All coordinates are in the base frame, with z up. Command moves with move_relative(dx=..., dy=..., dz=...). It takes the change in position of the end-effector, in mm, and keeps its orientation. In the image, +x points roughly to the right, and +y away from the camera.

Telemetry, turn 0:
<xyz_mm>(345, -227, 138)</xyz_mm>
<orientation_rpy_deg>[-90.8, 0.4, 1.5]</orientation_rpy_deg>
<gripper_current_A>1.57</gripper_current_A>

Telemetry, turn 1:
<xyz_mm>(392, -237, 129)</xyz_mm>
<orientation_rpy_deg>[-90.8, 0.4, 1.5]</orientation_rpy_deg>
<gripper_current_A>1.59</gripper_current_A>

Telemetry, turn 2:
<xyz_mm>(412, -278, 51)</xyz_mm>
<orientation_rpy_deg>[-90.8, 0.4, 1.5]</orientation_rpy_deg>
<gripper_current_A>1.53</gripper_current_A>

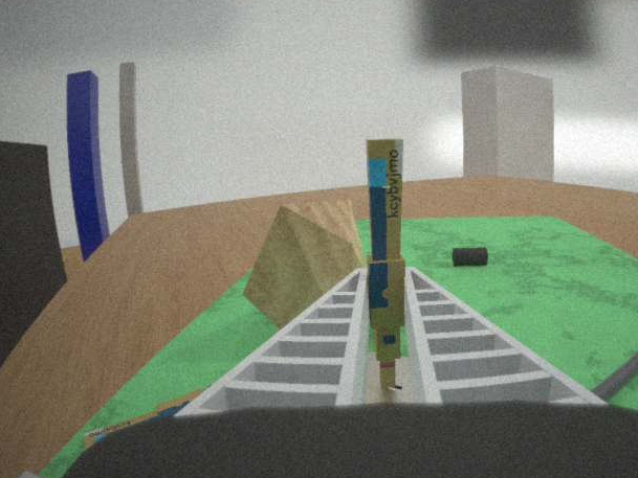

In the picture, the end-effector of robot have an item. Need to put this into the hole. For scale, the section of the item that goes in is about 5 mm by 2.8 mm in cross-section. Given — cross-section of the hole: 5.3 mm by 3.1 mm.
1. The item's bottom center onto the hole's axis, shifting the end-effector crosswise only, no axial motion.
move_relative(dx=2, dy=-1, dz=0)
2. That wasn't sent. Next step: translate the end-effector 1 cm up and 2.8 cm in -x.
move_relative(dx=-28, dy=0, dz=10)
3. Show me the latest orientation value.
[-90.8, 0.4, 1.5]
